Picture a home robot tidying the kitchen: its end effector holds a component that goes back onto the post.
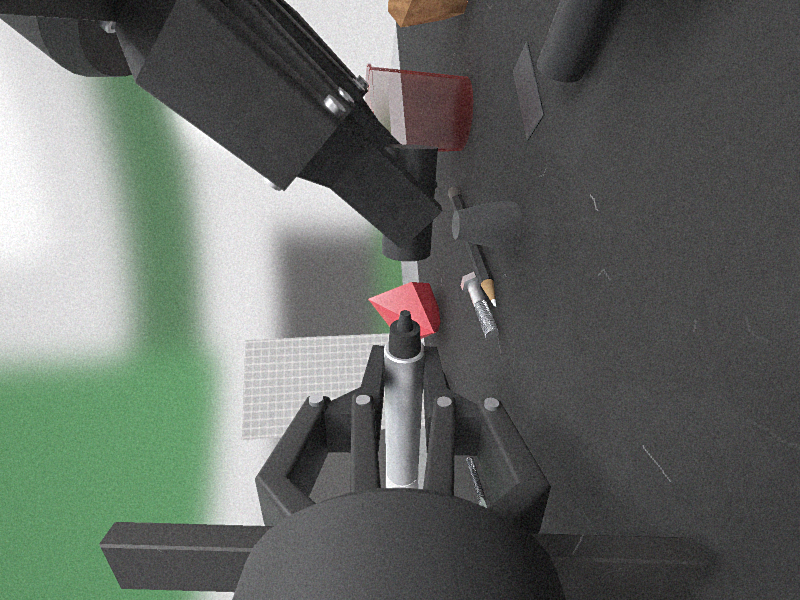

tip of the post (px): (405, 313)
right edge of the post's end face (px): (410, 313)
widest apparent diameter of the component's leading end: 48 px
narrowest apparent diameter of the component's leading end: 16 px
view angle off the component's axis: 71.1 degrees
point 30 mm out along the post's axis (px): (406, 236)
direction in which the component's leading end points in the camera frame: [-0.03, 0.90, 0.43]
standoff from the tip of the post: 24.0 mm
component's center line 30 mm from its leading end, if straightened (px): (408, 159)
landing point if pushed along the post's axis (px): (405, 313)

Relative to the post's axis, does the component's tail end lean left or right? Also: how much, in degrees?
right, 1.3 degrees

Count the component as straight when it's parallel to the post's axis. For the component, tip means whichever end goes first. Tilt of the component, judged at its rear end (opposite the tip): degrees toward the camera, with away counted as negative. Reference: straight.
-7.6°
